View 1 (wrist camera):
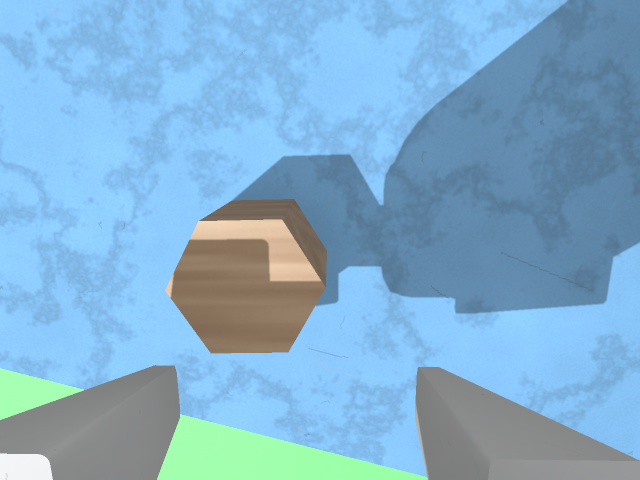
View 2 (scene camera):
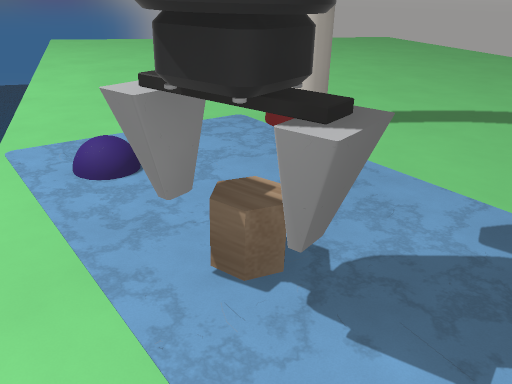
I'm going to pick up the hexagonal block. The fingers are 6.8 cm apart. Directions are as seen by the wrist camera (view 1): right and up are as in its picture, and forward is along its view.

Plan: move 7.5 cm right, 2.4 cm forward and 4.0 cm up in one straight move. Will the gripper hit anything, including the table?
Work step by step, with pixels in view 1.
Path of the gripper's tip: (296, 391) to (518, 251)
Height above the table: 4.2 cm to 0.7 cm
After 1.0 cm, a finger hits the hexagonal block at (207, 347).
Answer: Yes.

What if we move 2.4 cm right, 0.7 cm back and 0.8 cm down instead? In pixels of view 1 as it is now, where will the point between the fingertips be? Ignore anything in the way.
(382, 429)
